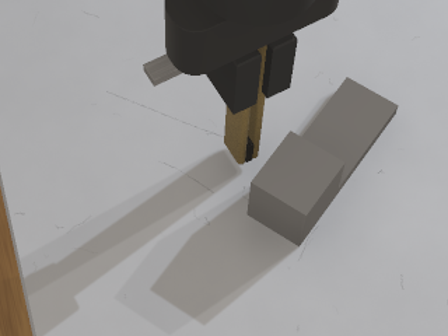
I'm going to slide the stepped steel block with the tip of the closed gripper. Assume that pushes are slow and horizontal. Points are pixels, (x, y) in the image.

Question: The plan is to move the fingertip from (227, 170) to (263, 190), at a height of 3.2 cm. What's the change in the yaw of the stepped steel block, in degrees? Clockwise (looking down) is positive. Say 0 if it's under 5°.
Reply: -14
